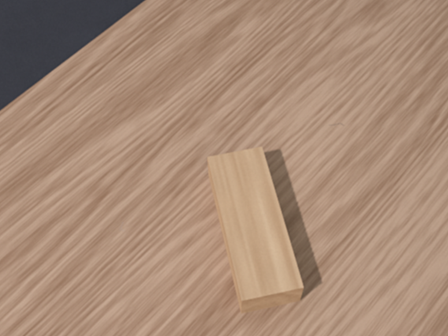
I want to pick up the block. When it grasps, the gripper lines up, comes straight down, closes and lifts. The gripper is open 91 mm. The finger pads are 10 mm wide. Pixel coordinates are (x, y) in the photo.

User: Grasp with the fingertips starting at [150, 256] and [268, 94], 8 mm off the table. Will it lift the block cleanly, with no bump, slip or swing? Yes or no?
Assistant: No
